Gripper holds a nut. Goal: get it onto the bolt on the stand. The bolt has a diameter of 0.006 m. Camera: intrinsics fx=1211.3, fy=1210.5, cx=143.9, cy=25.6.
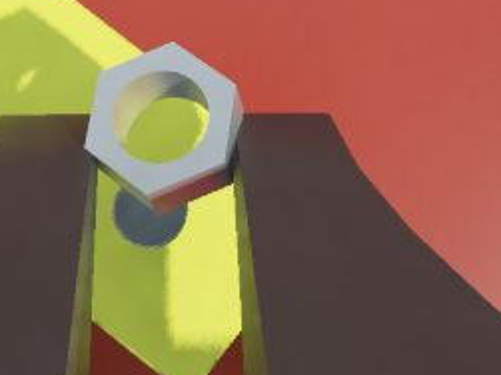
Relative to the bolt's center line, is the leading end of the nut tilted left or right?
Right

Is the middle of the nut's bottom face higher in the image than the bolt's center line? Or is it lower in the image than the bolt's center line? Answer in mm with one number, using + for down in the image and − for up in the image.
-5.0

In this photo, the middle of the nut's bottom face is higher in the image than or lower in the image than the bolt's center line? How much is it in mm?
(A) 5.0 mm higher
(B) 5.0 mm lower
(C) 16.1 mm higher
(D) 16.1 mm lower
A

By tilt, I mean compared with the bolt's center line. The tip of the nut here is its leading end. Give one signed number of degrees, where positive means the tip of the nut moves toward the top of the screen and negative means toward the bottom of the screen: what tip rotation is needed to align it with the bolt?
18

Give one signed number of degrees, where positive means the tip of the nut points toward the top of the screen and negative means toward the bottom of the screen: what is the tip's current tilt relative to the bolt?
-18
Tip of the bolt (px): (149, 210)
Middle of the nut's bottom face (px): (172, 141)
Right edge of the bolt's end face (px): (187, 210)

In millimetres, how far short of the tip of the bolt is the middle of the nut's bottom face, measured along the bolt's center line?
Hard to tell when looking along the axis: probably 5 to 16 mm. A side view would help.
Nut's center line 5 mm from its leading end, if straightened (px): (172, 139)
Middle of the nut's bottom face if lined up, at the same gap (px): (148, 212)
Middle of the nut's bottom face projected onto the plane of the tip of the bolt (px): (171, 144)
